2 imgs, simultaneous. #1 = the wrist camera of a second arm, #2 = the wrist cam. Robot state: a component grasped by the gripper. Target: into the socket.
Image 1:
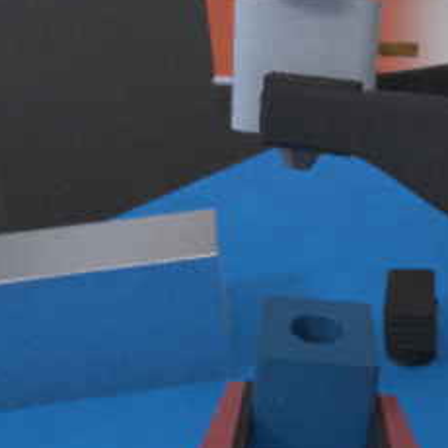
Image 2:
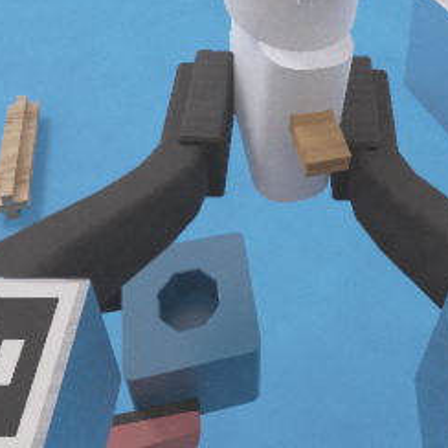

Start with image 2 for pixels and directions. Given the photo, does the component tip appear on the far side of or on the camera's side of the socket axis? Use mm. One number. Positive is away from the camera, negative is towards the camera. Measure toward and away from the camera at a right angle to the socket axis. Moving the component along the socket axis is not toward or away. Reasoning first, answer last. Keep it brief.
Image 2: leading end at (273, 160), socket at (188, 298)
Image 1: leading end at (298, 167), socket at (317, 327)
Let g be the gap along the axis, d the offset away from image 2's camera, and s the offset to the right in image 2
s ≈ 16.5 mm
In image 2 it looks 18.8 mm out along the axis: 0.45 g + 0.88 d - 0.12 s = 18.8
In image 1 it looks 34.2 mm out along the axis: 0.85 g + 0.02 d + 0.52 s = 34.2
Solving: g = 29.9 mm, d = 8.3 mm
Answer: 8.3

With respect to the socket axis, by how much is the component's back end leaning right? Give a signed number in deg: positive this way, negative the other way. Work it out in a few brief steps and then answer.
Leading end at (273, 160)
30 mm back along its center line: (285, 30)
If it were straight, that would be at (277, 33)
The difference has a component of 9.1 px right
At about 6.7 px/mm, that's 9.1 / 6.7 = 1.4 mm
Its back end leans asin(1.4 / 30) = 3° that way, so its leading end points left
Answer: 3
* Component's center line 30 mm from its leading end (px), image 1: (307, 27)
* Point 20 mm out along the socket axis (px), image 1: (326, 241)
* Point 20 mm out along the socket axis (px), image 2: (181, 242)
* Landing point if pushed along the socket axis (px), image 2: (270, 250)
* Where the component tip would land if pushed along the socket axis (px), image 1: (289, 286)

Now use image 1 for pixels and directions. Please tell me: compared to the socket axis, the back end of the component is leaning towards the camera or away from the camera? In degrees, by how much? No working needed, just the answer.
Away, 3 degrees

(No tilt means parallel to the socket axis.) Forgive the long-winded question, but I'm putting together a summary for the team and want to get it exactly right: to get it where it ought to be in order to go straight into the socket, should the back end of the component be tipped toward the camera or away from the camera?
Toward
